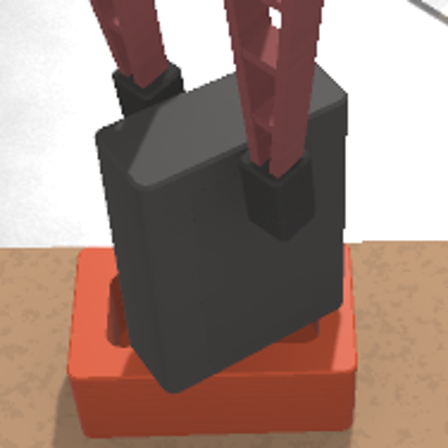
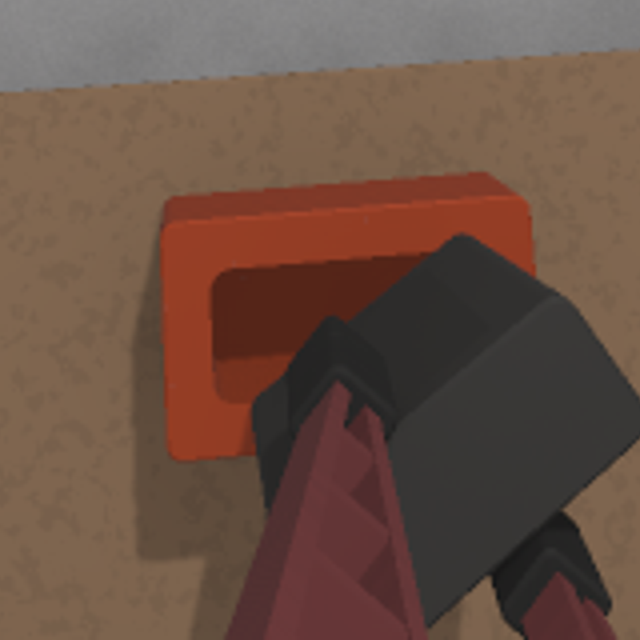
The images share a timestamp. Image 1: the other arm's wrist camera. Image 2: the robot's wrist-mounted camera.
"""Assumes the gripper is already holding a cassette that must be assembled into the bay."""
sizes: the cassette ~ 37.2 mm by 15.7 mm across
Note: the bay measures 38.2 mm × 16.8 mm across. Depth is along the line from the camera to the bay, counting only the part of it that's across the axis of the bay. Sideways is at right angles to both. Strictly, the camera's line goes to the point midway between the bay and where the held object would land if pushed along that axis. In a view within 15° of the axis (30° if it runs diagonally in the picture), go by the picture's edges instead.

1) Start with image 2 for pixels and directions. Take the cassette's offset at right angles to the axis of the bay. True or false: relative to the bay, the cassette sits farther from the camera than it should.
True

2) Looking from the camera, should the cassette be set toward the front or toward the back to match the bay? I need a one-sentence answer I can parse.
It should be set toward the front.

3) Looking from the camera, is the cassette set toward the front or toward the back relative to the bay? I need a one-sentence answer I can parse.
It is set toward the back.

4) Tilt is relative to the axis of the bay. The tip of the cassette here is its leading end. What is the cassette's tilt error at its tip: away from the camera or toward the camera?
The tip is off by 4° away from the camera.

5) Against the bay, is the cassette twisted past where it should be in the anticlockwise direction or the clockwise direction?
anticlockwise

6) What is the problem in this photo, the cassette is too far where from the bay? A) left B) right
B

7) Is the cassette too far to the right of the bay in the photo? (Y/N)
Y

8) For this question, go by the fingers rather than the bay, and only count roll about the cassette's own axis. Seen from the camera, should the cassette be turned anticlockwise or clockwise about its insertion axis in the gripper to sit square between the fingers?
Anticlockwise

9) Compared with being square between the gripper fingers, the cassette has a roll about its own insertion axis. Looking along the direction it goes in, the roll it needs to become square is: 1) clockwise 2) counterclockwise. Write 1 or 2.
2

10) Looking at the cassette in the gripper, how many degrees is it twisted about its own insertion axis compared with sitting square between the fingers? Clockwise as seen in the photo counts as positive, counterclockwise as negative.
15°
